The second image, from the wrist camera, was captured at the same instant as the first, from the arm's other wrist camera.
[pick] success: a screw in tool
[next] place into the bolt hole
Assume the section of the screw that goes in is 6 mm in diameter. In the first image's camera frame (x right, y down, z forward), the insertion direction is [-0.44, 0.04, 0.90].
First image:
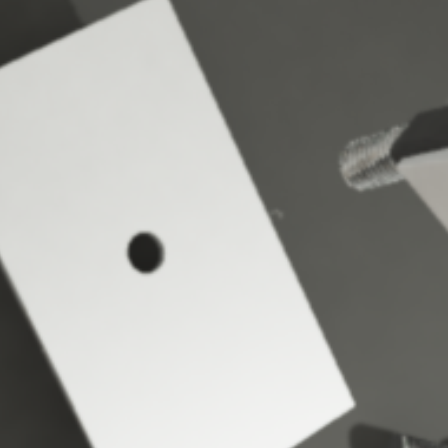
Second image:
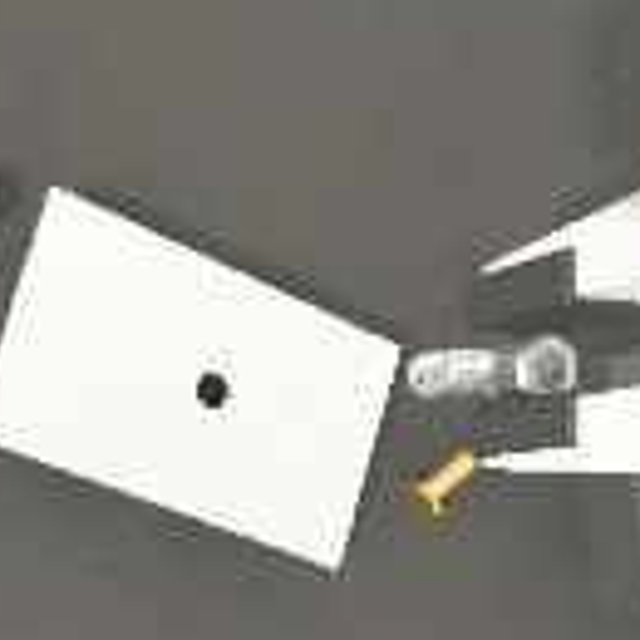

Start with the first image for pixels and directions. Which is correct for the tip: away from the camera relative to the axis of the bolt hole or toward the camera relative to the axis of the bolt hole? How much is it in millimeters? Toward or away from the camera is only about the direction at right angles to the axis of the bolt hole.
toward, 0.1 mm
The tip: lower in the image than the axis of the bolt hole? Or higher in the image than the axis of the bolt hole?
higher
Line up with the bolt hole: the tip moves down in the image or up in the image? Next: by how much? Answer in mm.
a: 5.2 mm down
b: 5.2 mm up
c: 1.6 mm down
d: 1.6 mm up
a
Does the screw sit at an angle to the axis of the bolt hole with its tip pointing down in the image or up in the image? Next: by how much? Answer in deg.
down, 3.1 degrees
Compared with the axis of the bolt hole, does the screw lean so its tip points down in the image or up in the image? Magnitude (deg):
down, 3.1 degrees
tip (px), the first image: (357, 166)
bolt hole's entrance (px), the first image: (146, 252)
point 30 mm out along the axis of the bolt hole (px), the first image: (247, 232)
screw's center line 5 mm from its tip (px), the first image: (384, 157)
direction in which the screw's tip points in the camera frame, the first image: [-0.48, 0.11, 0.87]
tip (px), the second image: (424, 373)
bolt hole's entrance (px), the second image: (213, 390)
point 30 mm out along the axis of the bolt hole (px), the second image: (297, 372)
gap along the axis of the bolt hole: 57.7 mm
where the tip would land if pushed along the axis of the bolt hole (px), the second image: (235, 406)
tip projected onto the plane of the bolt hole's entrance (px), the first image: (138, 219)
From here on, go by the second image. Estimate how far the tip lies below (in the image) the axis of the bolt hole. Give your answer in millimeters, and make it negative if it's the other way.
3.6
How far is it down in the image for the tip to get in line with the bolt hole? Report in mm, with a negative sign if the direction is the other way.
-3.6
